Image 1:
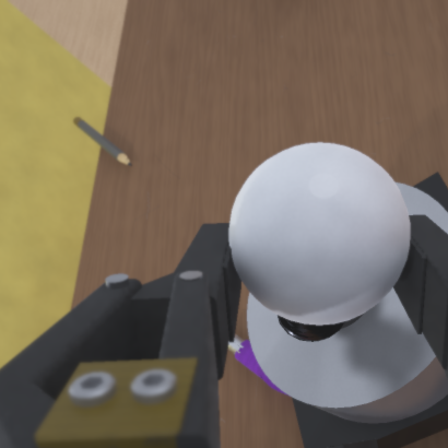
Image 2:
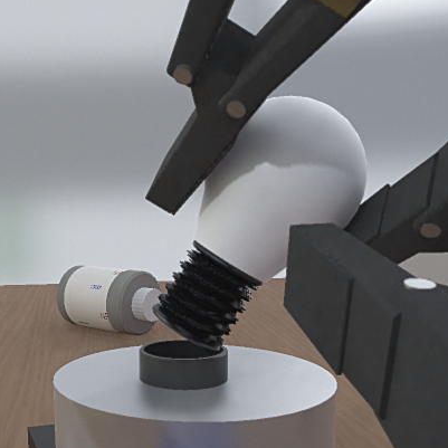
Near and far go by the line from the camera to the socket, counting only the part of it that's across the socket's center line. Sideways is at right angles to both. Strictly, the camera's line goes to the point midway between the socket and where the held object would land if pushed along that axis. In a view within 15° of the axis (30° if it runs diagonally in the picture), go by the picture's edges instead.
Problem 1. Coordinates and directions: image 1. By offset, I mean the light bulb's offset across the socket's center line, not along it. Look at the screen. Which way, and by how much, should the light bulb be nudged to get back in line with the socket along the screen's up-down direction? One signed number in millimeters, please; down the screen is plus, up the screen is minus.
-10.4 mm

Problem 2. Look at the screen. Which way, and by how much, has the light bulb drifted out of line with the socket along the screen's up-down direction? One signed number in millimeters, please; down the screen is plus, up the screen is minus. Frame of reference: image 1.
+10.4 mm

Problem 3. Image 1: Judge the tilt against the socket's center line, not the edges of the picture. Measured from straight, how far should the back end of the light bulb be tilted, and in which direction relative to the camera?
27°, away from the camera

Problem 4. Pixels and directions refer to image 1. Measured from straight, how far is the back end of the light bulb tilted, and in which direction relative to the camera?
27°, toward the camera

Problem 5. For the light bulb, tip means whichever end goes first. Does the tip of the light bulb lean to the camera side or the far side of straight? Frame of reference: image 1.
It leans to the far side, by 27°.

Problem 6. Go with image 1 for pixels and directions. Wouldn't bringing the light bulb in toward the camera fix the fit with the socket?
No

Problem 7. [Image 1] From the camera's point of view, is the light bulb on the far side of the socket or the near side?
The near side

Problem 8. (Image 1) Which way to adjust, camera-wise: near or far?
Far.

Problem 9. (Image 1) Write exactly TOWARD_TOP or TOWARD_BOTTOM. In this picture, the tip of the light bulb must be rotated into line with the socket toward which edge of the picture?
TOWARD_TOP

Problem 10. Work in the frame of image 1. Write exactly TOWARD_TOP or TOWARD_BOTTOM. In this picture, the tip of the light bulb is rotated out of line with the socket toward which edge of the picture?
TOWARD_BOTTOM
